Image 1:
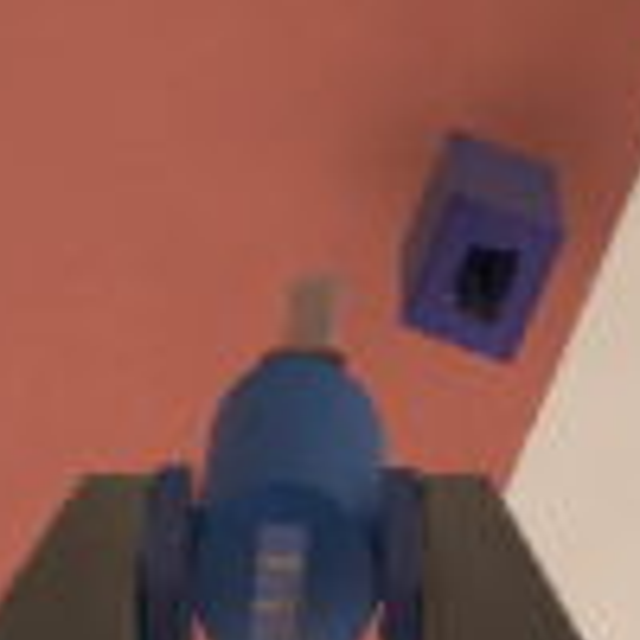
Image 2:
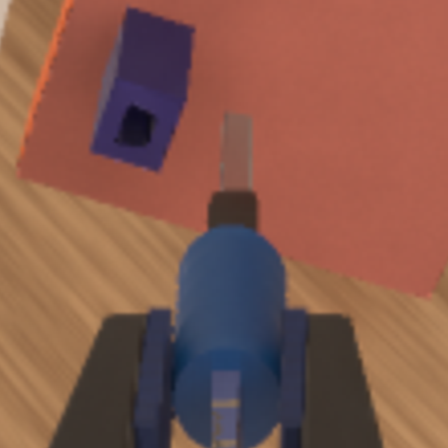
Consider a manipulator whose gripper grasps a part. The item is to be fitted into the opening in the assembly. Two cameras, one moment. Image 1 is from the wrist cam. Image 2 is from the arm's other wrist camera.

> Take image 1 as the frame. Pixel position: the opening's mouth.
x=482, y=281

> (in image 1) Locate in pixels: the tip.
x=314, y=307

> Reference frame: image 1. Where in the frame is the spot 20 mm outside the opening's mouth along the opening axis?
x=493, y=391

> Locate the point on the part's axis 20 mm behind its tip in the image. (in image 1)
x=301, y=422

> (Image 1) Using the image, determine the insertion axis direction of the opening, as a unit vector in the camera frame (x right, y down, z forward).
[0.01, -0.39, 0.92]

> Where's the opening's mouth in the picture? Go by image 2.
x=137, y=128

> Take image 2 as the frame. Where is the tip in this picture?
x=238, y=130

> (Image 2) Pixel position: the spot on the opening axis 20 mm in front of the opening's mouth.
x=120, y=241

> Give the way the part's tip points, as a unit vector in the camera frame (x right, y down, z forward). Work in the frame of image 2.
[-0.02, -0.54, 0.84]

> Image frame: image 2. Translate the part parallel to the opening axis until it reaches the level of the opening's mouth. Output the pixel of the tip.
x=239, y=119

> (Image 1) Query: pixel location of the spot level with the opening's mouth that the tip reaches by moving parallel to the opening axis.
x=315, y=296

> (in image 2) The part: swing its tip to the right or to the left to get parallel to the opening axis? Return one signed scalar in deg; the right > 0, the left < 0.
0.7

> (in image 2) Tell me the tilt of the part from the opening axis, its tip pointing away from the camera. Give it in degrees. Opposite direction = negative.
0.4

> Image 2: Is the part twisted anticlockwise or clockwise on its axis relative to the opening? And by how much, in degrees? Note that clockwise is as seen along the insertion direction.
anticlockwise, 20.3 degrees

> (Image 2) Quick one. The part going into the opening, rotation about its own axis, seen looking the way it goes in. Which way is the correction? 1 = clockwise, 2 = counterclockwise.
1

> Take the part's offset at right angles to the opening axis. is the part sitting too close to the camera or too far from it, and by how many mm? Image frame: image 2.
too close to the camera, 2.3 mm

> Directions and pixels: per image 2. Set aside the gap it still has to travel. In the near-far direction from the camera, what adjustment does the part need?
Move it farther from the camera.

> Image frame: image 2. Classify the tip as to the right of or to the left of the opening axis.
right

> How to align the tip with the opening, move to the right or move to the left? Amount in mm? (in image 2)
left, 9.8 mm
